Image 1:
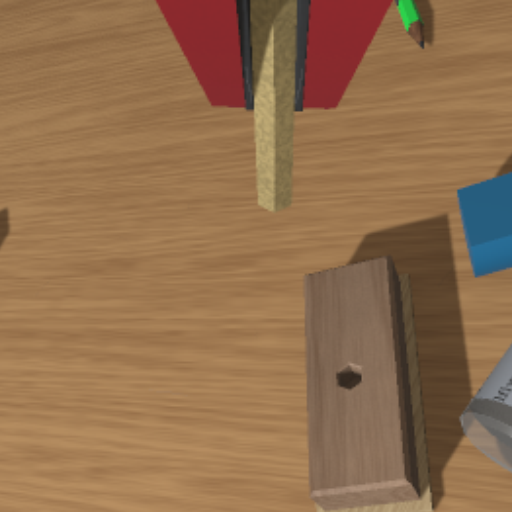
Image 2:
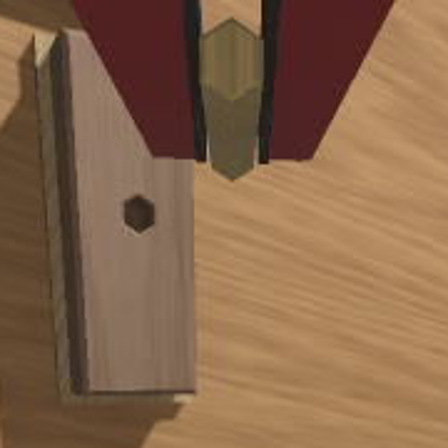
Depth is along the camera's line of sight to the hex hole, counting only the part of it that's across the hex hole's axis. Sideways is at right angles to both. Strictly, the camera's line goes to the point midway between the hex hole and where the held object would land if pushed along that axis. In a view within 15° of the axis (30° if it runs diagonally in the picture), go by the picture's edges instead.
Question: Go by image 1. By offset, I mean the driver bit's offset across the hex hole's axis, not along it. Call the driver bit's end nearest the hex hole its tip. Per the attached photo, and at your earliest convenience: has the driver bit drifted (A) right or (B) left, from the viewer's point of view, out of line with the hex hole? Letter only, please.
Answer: A
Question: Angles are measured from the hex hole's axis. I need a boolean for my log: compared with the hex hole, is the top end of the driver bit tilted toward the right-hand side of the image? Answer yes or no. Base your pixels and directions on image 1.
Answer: yes
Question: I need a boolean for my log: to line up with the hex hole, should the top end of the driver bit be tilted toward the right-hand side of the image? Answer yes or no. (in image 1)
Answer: no
